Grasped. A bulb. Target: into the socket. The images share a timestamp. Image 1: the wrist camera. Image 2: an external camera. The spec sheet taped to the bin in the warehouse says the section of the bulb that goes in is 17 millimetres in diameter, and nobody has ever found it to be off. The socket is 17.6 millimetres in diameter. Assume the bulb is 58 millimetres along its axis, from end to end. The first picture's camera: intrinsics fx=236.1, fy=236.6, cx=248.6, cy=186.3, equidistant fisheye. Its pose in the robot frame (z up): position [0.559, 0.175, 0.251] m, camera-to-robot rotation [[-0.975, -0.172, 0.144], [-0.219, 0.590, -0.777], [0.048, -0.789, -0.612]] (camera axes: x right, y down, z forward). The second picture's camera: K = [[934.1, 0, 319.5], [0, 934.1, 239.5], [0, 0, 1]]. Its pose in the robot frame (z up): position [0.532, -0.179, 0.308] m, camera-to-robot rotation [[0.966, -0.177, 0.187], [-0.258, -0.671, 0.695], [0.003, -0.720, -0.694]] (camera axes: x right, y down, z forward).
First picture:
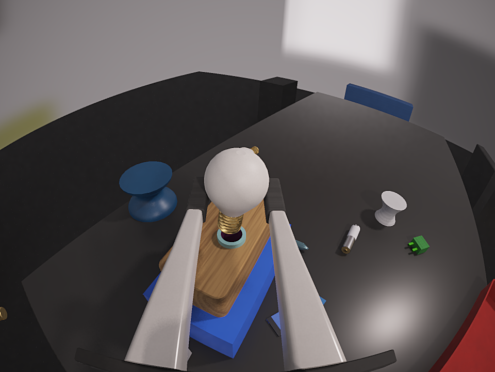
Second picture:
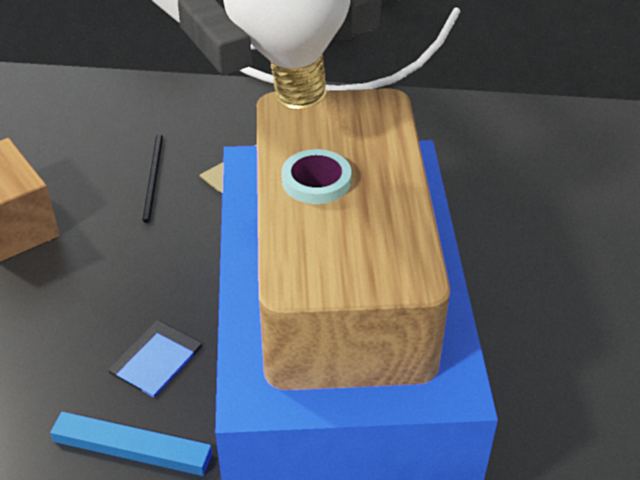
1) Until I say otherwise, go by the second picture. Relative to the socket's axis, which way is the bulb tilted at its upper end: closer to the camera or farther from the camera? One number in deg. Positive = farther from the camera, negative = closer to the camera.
-3
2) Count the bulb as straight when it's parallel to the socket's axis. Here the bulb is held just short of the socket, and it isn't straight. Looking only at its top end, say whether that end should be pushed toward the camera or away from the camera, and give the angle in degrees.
Away from the camera, 3°
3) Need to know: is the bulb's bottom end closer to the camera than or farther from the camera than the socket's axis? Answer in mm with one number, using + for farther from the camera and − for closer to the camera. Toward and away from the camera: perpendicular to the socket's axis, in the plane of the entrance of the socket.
+11.4
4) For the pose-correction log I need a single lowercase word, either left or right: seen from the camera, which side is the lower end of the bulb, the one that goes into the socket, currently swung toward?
right
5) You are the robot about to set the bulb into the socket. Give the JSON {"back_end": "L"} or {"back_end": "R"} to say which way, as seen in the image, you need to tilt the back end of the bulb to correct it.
{"back_end": "R"}
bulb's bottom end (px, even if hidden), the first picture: (229, 225)
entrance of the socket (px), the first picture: (231, 233)
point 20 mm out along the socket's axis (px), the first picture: (231, 216)
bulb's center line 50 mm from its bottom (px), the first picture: (239, 165)
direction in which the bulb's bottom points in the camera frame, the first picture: [-0.16, 0.78, 0.60]
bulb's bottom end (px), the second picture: (301, 94)
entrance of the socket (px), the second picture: (316, 171)
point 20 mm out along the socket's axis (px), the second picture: (316, 123)
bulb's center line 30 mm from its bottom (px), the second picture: (290, 16)
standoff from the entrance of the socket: 23.2 mm
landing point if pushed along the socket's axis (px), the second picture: (302, 149)
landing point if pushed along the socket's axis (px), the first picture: (229, 245)
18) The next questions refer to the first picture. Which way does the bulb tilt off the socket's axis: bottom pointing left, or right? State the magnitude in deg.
left, 7°
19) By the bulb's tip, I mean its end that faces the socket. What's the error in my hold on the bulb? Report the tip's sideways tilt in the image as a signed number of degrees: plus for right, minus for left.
-7°
